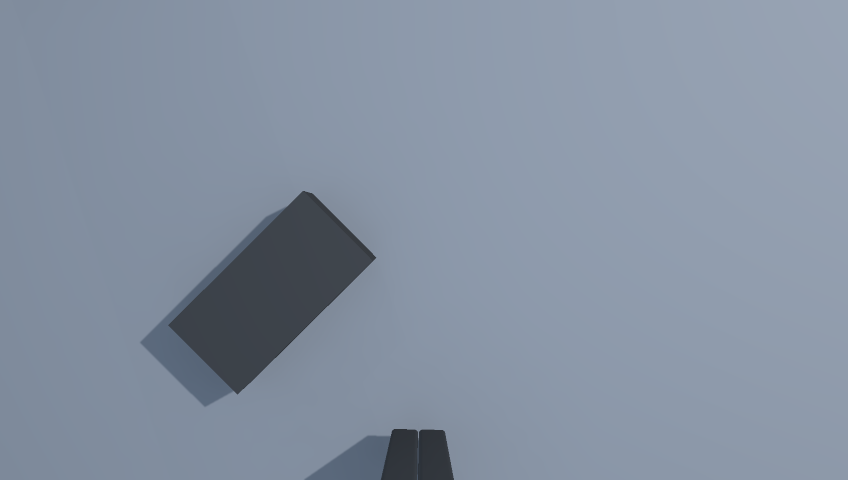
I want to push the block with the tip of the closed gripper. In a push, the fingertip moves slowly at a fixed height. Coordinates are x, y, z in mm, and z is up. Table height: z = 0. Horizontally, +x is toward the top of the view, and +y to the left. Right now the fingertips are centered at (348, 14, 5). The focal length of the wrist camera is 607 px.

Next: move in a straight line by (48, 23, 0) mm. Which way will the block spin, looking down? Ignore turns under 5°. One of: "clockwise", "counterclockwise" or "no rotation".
counterclockwise

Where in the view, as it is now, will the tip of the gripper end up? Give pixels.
(323, 261)

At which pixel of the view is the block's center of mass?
(276, 290)
